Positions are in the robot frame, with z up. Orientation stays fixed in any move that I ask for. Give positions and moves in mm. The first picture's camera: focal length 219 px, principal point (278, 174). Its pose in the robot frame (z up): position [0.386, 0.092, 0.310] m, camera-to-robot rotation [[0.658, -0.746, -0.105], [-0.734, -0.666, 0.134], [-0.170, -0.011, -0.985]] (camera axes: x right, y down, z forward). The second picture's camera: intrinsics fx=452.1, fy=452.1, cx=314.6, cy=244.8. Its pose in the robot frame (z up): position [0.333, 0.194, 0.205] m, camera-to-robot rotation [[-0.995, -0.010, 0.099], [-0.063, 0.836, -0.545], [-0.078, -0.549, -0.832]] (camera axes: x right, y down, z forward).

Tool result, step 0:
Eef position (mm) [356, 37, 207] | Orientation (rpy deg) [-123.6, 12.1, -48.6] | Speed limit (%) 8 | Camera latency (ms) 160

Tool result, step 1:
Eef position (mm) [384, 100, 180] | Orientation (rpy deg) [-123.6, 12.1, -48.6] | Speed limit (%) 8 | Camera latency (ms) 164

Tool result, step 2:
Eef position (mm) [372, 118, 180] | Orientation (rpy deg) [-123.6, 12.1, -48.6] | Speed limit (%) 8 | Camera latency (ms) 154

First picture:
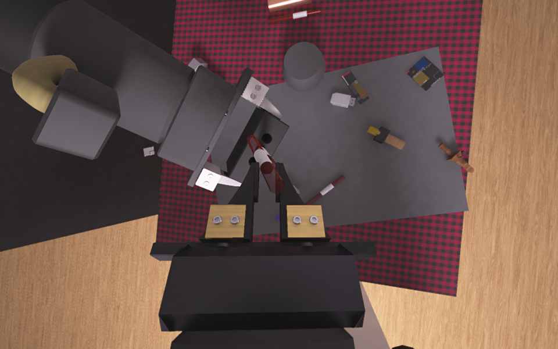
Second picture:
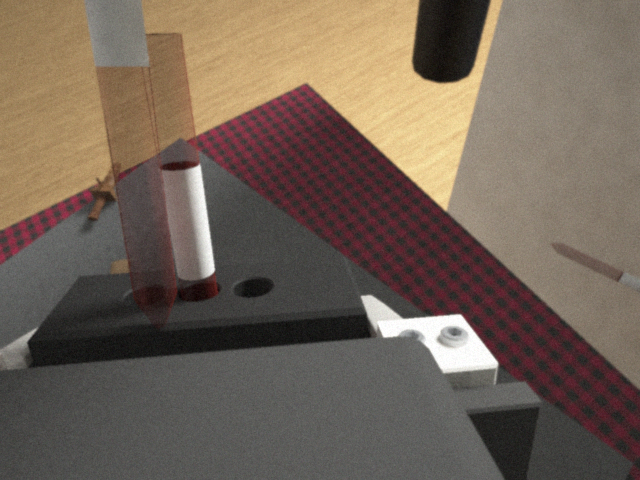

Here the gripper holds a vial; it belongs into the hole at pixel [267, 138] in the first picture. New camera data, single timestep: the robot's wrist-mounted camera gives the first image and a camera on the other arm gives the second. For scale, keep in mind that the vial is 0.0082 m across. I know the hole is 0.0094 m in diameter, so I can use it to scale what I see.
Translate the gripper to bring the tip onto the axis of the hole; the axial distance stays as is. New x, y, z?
[381, 107, 173]

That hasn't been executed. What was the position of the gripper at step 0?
[356, 37, 207]
